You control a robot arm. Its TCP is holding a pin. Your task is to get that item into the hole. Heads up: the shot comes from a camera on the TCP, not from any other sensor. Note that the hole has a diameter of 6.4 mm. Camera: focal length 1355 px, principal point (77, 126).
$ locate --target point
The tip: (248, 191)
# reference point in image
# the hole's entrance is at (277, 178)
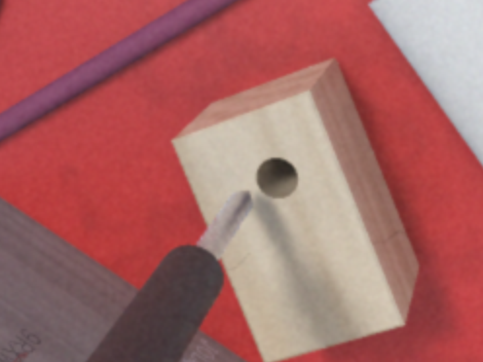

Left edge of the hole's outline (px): (255, 176)
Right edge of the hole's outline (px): (298, 180)
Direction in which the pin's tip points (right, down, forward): [0.32, -0.26, 0.91]
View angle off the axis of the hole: 18.3 deg
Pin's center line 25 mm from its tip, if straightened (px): (210, 242)
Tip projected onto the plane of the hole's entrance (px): (252, 186)
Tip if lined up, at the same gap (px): (273, 183)
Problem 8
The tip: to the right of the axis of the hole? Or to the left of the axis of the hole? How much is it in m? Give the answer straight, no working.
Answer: 0.0037 m left
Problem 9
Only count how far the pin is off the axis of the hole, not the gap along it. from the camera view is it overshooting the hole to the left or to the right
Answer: to the left
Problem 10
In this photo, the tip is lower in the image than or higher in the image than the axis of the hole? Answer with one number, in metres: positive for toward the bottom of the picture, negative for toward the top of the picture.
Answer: 0.0016
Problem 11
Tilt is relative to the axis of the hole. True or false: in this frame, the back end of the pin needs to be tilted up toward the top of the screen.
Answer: True
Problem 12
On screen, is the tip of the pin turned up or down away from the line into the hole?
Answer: up
